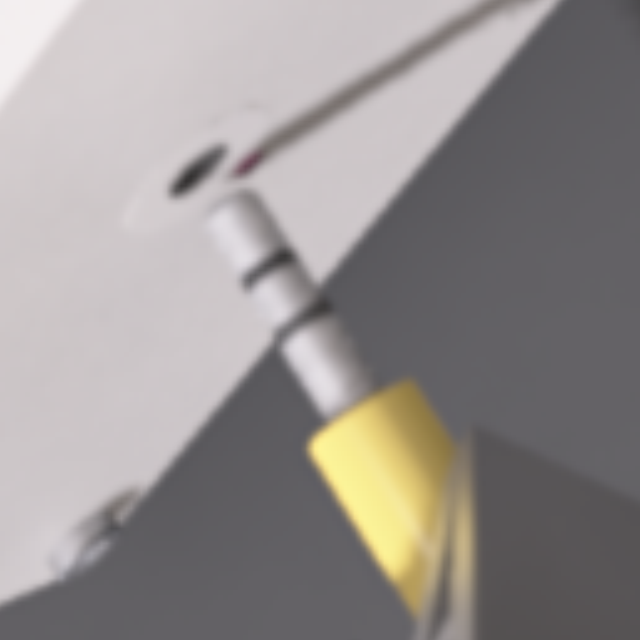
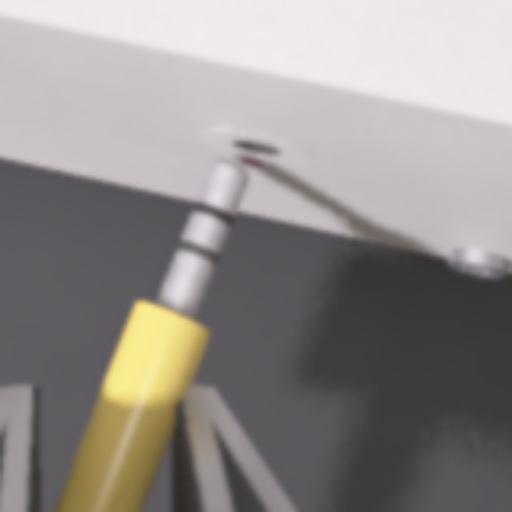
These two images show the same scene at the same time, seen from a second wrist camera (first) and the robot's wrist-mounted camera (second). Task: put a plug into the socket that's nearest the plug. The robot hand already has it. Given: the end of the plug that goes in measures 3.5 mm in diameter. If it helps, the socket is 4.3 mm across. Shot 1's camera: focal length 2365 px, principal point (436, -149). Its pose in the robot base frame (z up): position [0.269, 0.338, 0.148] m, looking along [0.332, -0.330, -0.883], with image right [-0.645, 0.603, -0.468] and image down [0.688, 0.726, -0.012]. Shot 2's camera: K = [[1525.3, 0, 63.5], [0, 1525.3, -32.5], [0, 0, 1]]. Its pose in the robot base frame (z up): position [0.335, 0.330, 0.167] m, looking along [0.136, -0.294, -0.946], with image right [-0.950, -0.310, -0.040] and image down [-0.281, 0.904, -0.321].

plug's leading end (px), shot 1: (226, 201)
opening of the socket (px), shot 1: (198, 170)
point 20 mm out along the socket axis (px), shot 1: (437, 446)
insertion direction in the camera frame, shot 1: [-0.66, -0.67, 0.36]
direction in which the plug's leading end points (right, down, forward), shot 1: [-0.55, -0.78, 0.30]
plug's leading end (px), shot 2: (233, 165)
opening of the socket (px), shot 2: (256, 147)
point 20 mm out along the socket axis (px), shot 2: (209, 385)
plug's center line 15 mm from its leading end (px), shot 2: (169, 328)
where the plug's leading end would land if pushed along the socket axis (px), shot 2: (235, 150)
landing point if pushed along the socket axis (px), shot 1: (212, 184)
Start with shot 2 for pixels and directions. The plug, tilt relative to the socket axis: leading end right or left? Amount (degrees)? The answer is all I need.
right, 10 degrees
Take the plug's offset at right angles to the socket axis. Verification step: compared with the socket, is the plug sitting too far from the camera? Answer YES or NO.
YES
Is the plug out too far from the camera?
Yes
